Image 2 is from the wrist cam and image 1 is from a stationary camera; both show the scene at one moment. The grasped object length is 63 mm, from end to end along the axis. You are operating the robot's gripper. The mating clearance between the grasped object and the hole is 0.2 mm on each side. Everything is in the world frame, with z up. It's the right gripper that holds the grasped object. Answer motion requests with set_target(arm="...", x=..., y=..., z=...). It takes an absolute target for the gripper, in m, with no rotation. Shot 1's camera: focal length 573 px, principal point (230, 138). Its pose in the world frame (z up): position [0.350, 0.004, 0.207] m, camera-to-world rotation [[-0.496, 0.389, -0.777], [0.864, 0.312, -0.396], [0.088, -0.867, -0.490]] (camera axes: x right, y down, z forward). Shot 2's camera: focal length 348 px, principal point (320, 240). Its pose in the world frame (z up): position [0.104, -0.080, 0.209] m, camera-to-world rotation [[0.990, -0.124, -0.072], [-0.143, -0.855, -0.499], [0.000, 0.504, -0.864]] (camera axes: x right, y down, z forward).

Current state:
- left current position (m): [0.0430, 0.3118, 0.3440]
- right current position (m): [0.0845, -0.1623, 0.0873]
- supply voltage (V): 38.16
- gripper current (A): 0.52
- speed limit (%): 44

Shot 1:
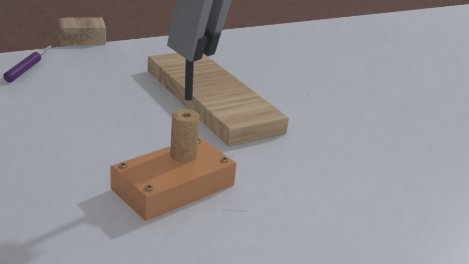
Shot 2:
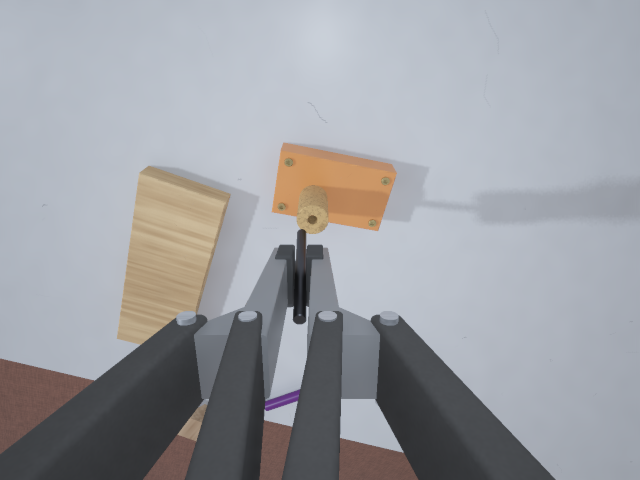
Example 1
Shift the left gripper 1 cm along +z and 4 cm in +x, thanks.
set_target(arm="left", x=0.0830, y=0.3118, z=0.3540)
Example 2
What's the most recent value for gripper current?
0.52 A
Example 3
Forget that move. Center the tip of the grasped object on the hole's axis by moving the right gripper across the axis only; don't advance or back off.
set_target(arm="right", x=0.0902, y=-0.1600, z=0.0873)
